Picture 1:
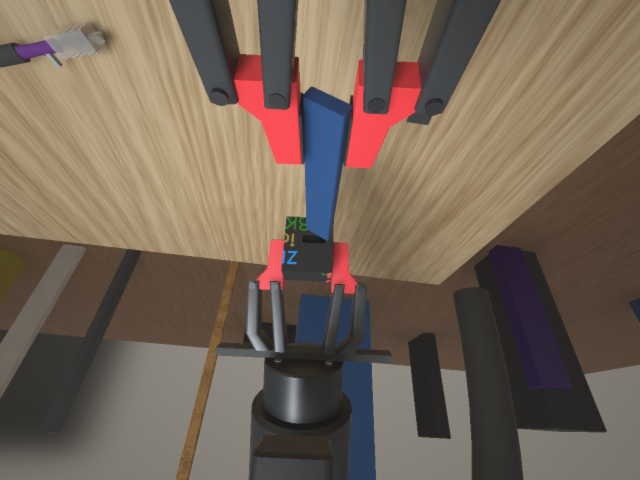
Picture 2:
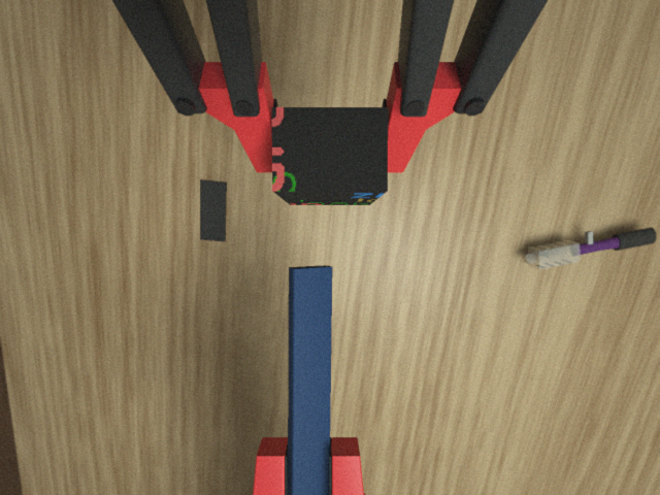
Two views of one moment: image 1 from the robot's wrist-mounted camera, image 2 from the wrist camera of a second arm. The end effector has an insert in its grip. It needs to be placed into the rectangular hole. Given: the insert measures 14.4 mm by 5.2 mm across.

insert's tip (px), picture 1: [318, 231]
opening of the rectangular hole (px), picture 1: [314, 239]
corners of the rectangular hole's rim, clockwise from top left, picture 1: [302, 234], [325, 235], [325, 243], [302, 242]
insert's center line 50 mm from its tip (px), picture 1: [322, 178]
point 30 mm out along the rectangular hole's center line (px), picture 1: [314, 218]
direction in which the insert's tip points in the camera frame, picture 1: [-0.03, 0.40, 0.92]
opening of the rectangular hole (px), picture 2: [320, 200]
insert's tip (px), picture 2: [310, 267]
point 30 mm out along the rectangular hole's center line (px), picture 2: [320, 287]
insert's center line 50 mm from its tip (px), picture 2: [309, 411]
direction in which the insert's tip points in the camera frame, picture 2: [0.01, -1.00, -0.06]
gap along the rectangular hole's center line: 22.5 mm
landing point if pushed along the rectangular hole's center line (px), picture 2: [310, 199]
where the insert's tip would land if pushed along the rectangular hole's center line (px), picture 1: [318, 245]

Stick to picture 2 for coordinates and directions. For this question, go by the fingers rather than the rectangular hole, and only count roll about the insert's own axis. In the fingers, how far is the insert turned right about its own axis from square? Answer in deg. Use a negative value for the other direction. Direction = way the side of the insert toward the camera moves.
30

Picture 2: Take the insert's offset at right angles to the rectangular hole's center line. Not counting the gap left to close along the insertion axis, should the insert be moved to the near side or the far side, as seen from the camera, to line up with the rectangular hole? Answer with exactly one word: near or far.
far

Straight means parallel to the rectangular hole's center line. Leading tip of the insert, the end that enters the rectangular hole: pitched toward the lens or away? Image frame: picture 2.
Toward the lens

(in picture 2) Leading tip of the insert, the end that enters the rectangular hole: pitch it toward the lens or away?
Away

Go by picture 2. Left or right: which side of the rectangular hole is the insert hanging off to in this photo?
left

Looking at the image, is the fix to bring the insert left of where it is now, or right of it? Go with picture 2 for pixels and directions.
The fix is to bring it right.

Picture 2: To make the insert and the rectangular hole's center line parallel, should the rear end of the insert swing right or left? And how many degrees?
right, 1 degree

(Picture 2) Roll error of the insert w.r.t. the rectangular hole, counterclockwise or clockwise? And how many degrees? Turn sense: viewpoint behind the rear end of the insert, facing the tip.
clockwise, 30 degrees

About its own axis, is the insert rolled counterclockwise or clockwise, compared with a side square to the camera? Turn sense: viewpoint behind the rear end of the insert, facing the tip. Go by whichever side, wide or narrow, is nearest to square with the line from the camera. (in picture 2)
clockwise

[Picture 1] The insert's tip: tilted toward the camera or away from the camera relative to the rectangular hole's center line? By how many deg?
toward, 2 degrees
